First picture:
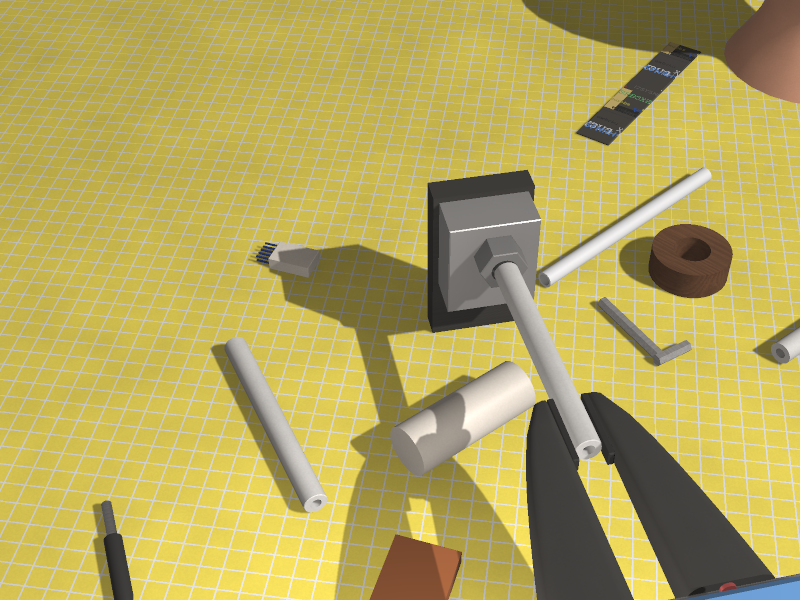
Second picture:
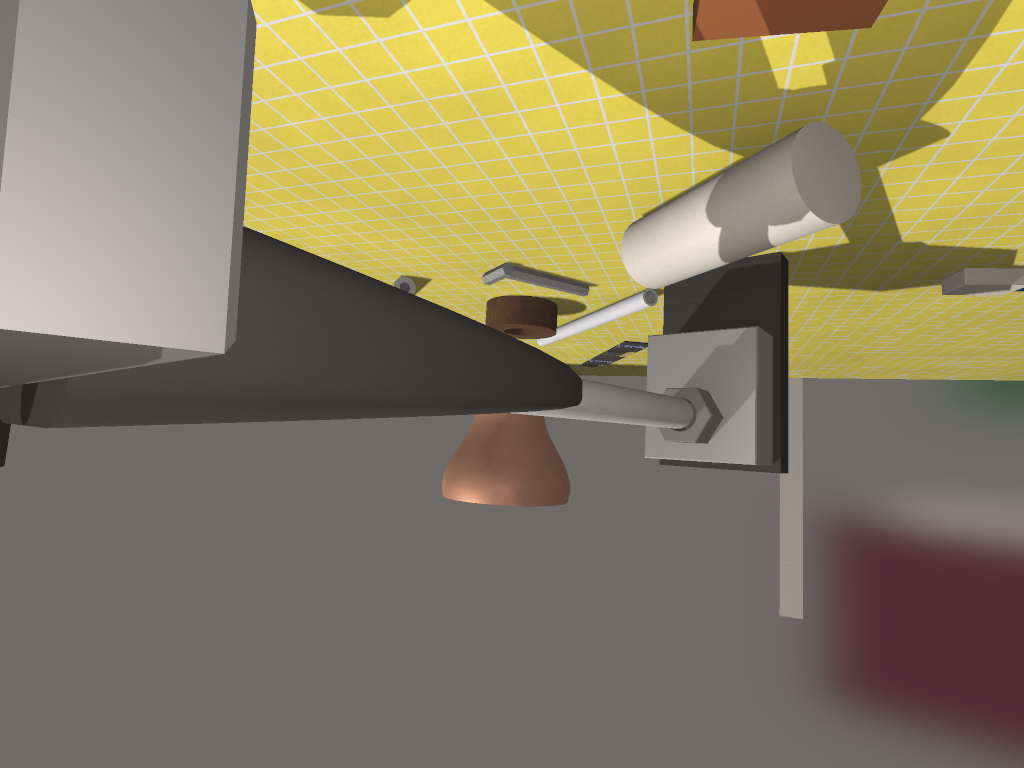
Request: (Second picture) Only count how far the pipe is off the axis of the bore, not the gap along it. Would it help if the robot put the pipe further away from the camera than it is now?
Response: No
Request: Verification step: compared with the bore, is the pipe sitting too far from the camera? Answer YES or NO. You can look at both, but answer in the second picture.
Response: YES
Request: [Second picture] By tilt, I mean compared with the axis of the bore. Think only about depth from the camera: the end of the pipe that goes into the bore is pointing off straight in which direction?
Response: Toward the camera
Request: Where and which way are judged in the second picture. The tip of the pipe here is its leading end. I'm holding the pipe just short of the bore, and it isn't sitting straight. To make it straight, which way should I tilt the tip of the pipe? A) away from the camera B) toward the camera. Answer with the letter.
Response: A
